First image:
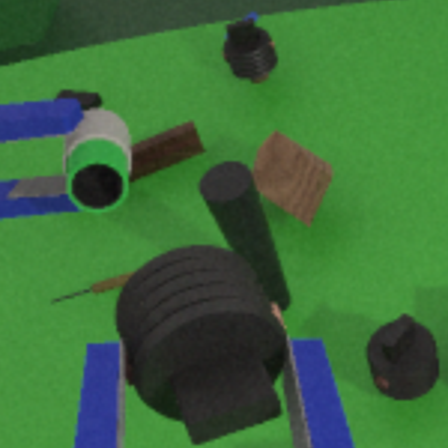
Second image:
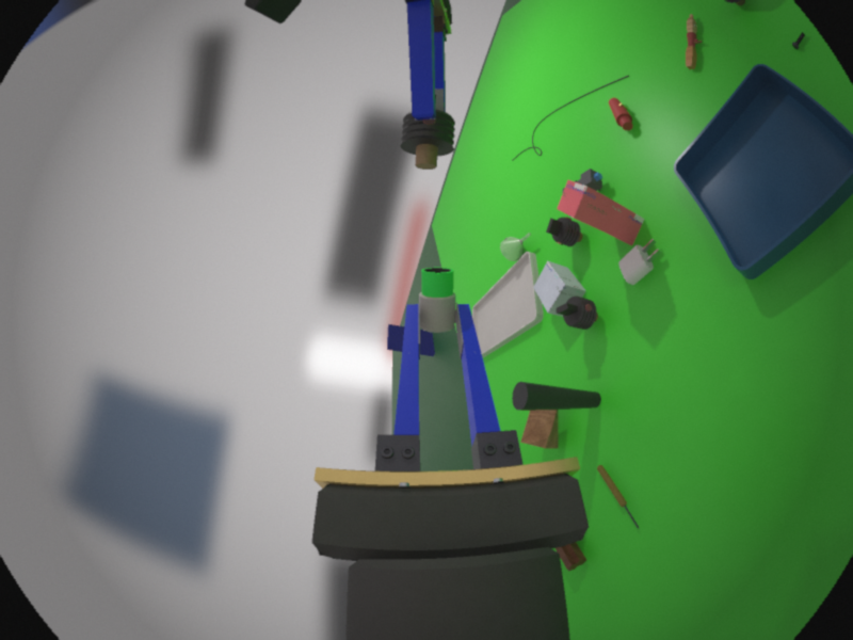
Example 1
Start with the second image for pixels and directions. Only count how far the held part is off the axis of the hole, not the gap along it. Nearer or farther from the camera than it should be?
farther
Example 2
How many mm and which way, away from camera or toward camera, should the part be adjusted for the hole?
20 mm toward the camera.
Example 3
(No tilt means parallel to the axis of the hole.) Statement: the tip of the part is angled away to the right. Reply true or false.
false
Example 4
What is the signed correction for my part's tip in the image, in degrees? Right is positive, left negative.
4°
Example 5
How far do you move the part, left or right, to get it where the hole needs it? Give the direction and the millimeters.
7 mm right
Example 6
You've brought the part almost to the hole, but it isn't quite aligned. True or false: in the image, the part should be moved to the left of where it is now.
False
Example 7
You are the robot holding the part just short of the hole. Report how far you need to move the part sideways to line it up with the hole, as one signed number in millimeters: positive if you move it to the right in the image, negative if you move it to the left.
+7 mm
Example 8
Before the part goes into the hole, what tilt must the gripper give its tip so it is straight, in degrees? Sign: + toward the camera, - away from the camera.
-9°
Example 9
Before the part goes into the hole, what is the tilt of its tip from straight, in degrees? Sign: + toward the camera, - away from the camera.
+9°
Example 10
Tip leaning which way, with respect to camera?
Toward the camera.
